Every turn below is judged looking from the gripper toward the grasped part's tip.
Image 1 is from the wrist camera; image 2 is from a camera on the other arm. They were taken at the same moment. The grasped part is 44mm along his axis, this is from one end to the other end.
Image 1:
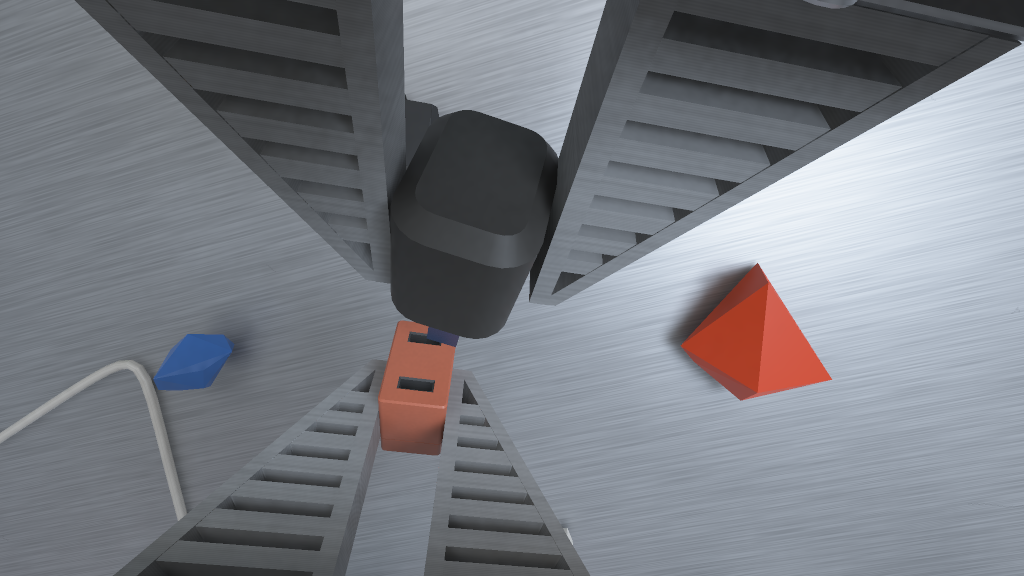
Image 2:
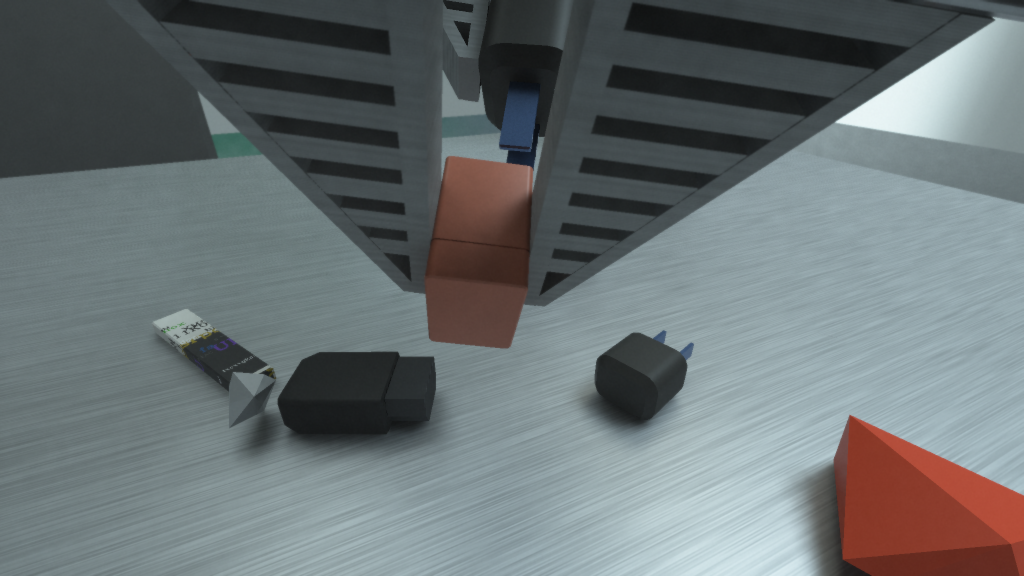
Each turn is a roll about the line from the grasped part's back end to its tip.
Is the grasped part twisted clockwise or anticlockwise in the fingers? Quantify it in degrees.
clockwise, 9 degrees
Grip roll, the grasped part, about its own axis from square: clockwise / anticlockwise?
clockwise
